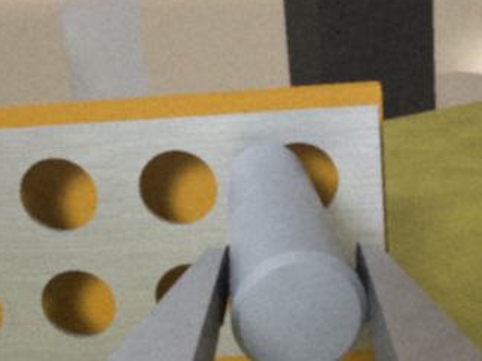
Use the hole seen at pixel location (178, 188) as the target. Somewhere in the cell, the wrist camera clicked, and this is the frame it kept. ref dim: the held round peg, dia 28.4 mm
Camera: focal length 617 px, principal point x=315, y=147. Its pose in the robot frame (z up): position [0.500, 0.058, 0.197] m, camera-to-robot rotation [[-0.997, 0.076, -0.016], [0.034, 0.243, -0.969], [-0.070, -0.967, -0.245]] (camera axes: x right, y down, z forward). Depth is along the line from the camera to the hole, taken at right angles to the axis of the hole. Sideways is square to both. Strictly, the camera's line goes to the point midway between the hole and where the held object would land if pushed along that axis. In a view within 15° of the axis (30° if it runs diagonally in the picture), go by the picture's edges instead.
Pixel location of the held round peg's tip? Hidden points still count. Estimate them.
x=266, y=180

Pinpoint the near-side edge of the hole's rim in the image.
x=195, y=155

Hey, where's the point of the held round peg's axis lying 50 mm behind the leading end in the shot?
x=279, y=230

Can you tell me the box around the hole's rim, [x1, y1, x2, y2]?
[138, 150, 217, 225]

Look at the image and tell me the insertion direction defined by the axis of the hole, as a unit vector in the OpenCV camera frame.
[0.02, -0.25, 0.97]

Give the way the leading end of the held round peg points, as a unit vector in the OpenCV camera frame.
[-0.15, -0.23, 0.96]

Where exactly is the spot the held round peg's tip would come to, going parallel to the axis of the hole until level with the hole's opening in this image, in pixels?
x=267, y=178

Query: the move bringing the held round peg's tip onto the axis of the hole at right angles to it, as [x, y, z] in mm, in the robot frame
[33.2, -1.8, -1.9]

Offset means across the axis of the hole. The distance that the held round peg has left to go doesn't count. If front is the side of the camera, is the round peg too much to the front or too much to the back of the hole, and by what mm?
Too much to the front, 19.9 mm.

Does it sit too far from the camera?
No.

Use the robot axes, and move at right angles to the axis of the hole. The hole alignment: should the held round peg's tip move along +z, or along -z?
-z

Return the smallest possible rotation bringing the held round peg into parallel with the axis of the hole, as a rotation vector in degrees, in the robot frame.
[0, 0, -10]

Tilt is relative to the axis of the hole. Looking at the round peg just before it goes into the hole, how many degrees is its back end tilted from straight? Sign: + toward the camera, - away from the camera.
+5.6°

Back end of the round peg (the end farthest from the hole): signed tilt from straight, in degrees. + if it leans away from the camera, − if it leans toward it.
-5.6°
